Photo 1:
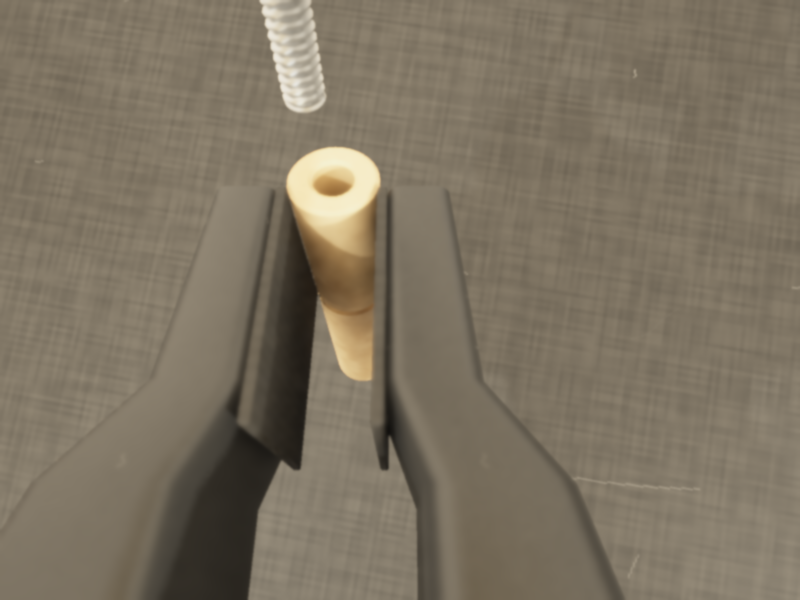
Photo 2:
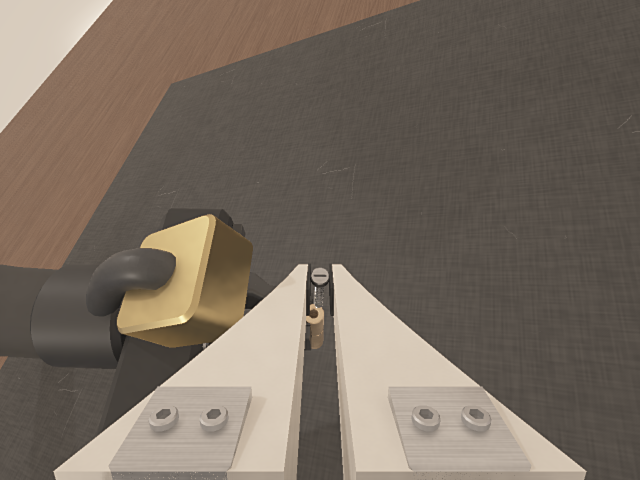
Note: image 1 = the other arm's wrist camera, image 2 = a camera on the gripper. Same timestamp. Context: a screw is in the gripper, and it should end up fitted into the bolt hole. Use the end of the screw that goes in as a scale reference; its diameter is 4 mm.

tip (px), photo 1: [305, 101]
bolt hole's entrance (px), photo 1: [333, 177]
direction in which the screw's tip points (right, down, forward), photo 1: [0.00, 0.52, 0.86]
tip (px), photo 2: [318, 304]
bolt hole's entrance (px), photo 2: [313, 313]
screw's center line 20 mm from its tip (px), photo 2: [319, 287]
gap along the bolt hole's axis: 0.0080 m
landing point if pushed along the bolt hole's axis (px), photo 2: [318, 310]
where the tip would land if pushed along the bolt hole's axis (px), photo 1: [318, 162]

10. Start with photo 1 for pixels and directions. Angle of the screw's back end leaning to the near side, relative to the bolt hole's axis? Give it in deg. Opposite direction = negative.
-1.3

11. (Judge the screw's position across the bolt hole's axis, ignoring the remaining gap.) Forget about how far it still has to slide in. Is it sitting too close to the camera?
No

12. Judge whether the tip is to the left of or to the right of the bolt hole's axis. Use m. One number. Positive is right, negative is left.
-0.0013

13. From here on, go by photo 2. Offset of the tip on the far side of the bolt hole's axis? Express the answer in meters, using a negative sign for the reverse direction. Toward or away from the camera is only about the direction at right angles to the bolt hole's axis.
0.0017

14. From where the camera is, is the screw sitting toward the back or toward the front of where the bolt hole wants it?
back
